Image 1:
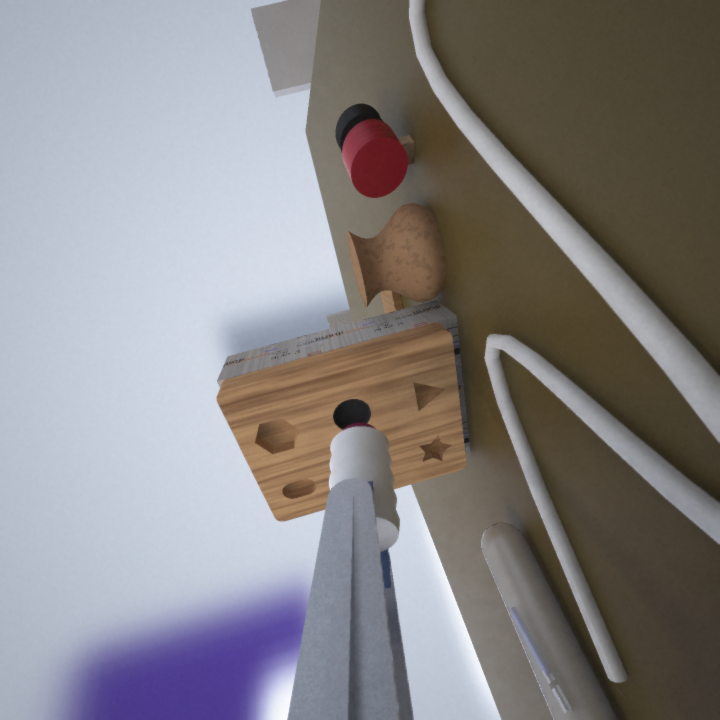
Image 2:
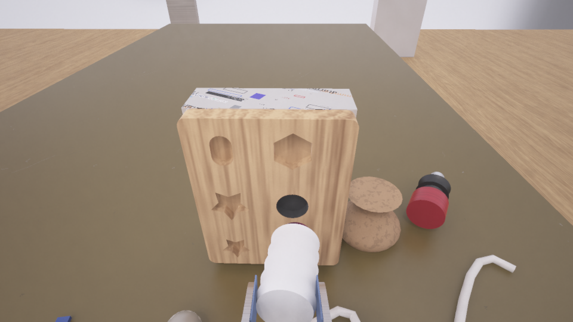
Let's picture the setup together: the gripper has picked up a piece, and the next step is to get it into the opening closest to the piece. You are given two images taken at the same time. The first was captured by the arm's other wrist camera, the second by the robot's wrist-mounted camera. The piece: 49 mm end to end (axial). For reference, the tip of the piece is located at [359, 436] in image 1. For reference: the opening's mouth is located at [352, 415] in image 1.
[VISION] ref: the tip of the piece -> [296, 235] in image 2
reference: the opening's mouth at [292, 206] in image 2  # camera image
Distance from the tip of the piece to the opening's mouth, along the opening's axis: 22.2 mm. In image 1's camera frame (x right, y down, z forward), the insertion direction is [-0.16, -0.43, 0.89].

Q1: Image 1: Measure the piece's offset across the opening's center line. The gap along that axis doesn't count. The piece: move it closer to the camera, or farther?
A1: Farther
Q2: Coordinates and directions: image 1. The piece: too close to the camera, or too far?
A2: Too close
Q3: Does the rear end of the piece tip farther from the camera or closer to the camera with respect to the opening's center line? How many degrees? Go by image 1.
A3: farther, 6°
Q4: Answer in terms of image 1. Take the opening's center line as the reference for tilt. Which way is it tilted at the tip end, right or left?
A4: right
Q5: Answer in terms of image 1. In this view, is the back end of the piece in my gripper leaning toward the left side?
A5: Yes
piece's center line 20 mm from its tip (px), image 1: [361, 471]
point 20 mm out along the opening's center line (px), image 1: [357, 438]
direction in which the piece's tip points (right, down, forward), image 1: [-0.03, -0.55, 0.83]
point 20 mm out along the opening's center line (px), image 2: [291, 230]
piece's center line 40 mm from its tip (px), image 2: [287, 293]
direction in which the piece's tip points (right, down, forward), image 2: [0.13, -0.44, 0.89]
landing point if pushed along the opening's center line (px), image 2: [296, 208]
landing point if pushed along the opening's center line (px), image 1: [353, 410]
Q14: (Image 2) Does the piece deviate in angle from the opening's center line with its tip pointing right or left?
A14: right
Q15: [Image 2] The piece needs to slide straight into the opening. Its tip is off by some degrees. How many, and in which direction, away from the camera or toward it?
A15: 9 degrees, away from the camera.
